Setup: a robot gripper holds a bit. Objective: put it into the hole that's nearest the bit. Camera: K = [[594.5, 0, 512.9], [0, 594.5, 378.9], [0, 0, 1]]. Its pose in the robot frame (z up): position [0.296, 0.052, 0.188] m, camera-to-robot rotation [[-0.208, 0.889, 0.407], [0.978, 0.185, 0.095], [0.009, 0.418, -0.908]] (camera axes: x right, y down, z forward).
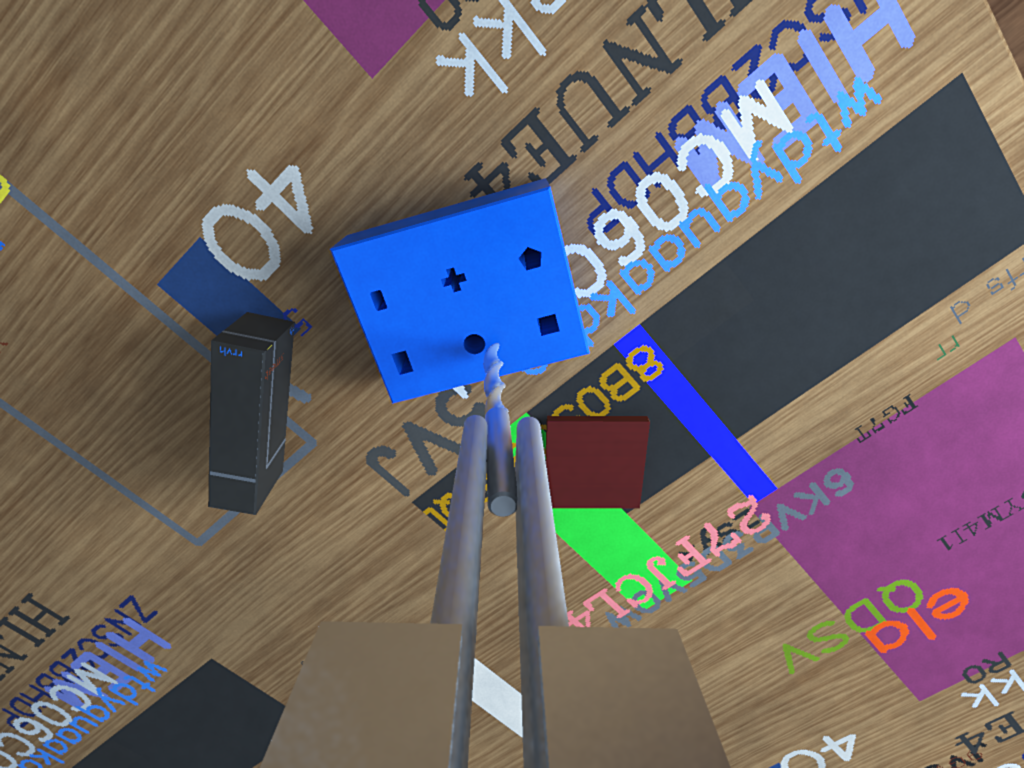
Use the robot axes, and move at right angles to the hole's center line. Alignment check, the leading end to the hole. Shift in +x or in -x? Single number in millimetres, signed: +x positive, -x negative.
0
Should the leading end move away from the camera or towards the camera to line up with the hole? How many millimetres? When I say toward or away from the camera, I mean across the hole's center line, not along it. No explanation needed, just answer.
0 mm
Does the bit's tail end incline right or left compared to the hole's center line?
Right
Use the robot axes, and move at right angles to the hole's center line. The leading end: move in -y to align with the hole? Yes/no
Yes
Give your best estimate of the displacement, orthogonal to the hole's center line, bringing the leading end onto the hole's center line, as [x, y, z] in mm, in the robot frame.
[0.3, -5.5, 0.0]
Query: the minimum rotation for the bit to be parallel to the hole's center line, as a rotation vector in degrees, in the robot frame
[3, 0, 0]
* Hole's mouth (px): (474, 344)
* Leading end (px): (492, 350)
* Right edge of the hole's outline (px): (485, 345)
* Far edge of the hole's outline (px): (473, 354)
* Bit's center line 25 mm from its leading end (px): (494, 386)
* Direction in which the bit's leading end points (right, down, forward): [-0.06, -0.42, 0.91]
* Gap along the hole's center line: 3 mm
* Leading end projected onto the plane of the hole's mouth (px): (492, 346)
